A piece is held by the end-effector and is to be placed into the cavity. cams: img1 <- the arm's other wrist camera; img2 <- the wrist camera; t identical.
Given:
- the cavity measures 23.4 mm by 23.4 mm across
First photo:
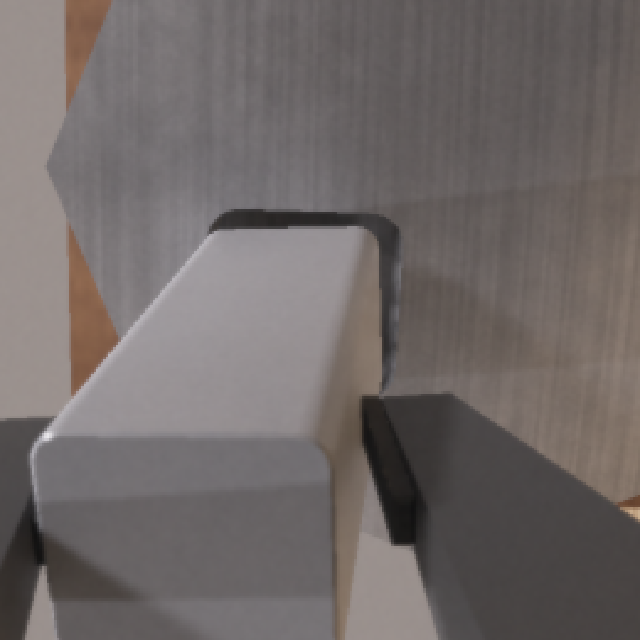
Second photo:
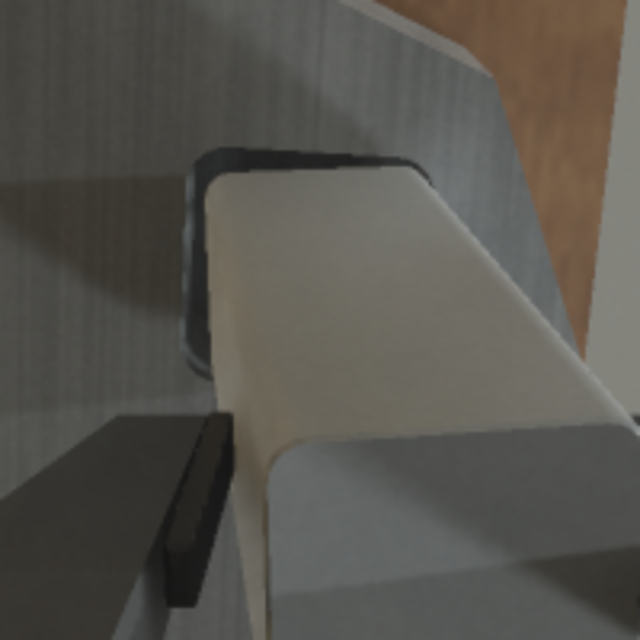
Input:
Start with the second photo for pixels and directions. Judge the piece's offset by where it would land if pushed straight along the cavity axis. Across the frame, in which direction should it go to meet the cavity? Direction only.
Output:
left
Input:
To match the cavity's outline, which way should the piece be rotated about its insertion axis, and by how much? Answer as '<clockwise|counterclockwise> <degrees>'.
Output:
clockwise 4
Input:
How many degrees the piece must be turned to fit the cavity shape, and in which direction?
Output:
4° clockwise
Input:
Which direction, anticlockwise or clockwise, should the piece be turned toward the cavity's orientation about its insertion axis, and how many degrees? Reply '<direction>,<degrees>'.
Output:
clockwise,4
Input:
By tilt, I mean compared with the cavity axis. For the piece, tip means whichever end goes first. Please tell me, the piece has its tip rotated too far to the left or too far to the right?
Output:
Too far to the left.
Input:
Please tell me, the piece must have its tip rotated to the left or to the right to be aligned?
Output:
To the right.
